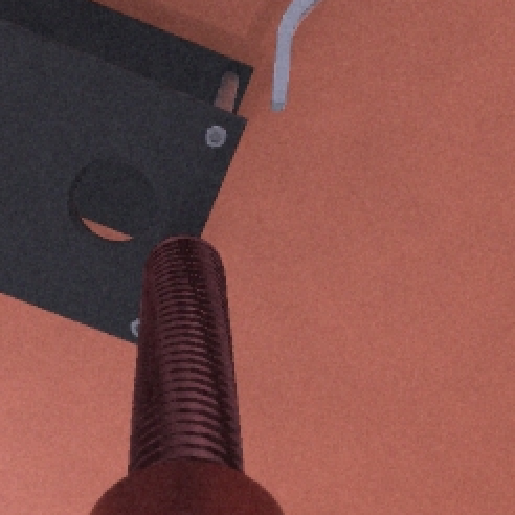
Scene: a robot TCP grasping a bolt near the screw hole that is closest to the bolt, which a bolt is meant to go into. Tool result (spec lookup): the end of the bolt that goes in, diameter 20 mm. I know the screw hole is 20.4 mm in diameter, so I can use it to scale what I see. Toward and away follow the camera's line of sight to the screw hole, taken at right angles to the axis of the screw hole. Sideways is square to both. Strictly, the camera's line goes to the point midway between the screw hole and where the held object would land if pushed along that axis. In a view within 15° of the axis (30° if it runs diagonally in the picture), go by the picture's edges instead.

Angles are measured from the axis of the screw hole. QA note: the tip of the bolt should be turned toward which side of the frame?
Right
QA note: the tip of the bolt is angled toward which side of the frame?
Left
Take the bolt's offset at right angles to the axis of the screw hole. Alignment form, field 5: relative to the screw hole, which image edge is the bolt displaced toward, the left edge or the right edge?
Right edge
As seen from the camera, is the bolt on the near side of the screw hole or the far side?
far
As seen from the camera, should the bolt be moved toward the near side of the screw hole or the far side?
near
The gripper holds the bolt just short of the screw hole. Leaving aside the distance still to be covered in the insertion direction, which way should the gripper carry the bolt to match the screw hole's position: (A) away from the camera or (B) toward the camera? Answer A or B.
B
